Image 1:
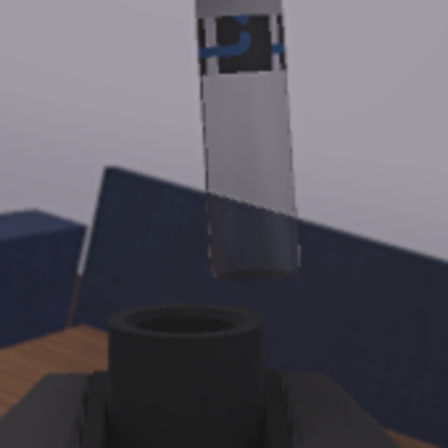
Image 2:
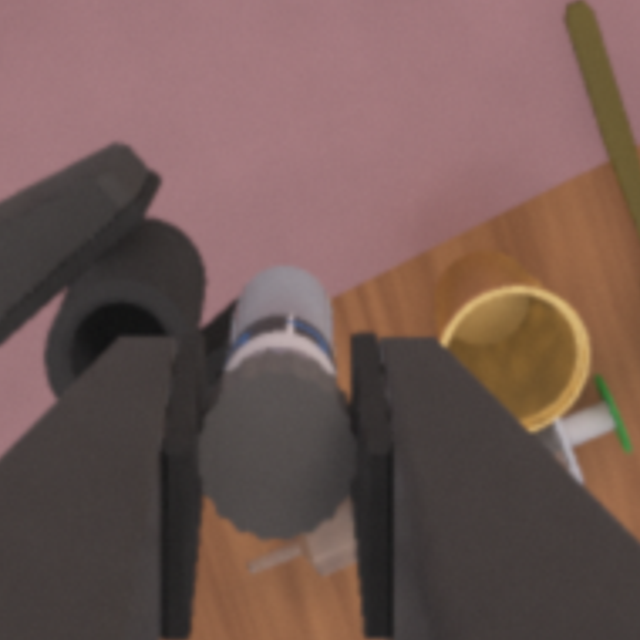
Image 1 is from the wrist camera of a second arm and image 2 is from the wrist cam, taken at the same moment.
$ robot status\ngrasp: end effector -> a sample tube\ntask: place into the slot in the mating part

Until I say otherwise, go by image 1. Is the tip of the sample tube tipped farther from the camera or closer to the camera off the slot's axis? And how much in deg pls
closer, 2 degrees

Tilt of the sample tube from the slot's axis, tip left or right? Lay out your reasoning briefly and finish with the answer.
Tip at x=255, y=274
20 mm back along its center line: x=243, y=83
If it were straight, that would be at x=254, y=83
The difference has a component of 10.6 px left
At about 9.25 px/mm, that's 10.6 / 9.25 = 1.1 mm
Its rear end leans asin(1.1 / 20) = 3° that way, so its tip points right
=> right

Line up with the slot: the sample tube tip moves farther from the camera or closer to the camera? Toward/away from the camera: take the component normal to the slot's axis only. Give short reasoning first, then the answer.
Image 1: tip at x=255, y=274, slot at x=185, y=319
Image 2: tip at x=283, y=314, slot at x=119, y=356
Let g be the gap along the axis, d the offset away from image 1's camera, and s the offset to the right in image 1
s ≈ 7.0 mm
In image 1 it looks 4.6 mm out along the axis: 0.98 g + 0.21 d - 0.01 s = 4.6
In image 2 it looks -8.0 mm out along the axis: 0.32 g - 0.79 d + 0.52 s = -8.0
Solving: g = 1.5 mm, d = 15.3 mm
=> closer
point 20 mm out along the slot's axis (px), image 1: x=185, y=106
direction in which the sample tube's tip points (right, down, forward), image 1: [0.06, 0.99, -0.15]
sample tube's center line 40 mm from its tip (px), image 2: x=277, y=441
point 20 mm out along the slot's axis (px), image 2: x=96, y=432
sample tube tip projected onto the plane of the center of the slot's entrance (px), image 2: x=283, y=309
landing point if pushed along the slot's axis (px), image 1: x=255, y=288

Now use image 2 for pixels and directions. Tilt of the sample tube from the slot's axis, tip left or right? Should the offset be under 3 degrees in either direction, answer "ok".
ok
